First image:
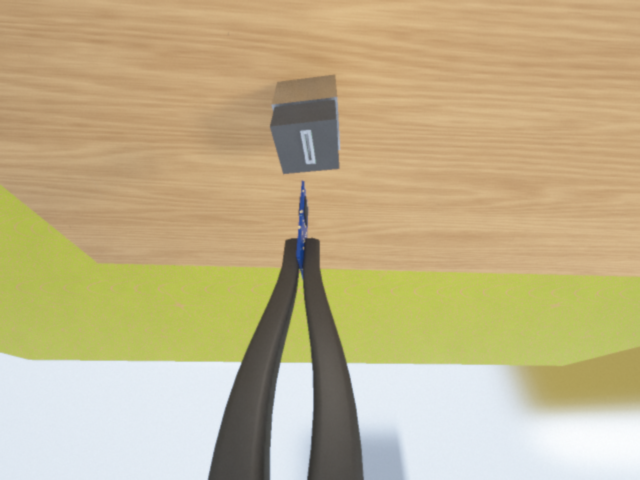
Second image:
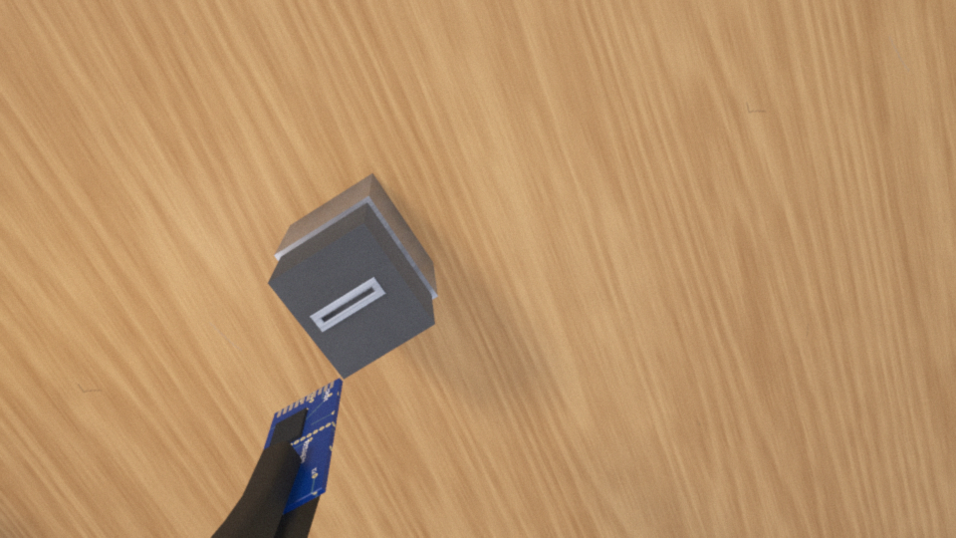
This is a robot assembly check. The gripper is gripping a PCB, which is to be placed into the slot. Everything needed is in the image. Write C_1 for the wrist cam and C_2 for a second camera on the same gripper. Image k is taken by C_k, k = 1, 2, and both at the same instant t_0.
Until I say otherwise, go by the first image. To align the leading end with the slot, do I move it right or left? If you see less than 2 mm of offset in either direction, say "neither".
neither
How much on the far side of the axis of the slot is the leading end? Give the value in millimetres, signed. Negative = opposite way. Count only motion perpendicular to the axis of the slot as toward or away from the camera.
-7.9
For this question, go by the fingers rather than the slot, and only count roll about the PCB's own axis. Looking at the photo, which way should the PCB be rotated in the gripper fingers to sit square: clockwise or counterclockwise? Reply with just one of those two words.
clockwise
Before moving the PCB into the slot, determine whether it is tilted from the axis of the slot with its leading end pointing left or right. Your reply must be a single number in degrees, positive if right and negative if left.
0
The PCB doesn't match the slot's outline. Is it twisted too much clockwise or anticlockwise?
clockwise
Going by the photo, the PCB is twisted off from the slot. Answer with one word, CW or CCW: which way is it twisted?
CW
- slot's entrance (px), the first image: (308, 148)
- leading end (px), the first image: (305, 195)
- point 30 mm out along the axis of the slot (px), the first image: (307, 172)
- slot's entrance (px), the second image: (347, 305)
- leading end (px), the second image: (308, 397)
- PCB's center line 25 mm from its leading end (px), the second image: (297, 445)
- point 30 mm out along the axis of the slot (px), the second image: (341, 339)
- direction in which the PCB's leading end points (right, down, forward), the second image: [-0.11, -0.33, 0.94]
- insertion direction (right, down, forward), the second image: [-0.11, -0.33, 0.94]
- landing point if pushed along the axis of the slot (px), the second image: (328, 313)
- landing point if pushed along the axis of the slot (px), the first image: (308, 138)
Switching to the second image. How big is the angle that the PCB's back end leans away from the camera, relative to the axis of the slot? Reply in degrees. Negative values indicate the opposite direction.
0
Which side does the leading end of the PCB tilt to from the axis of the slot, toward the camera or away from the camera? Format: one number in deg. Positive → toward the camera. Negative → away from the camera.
0
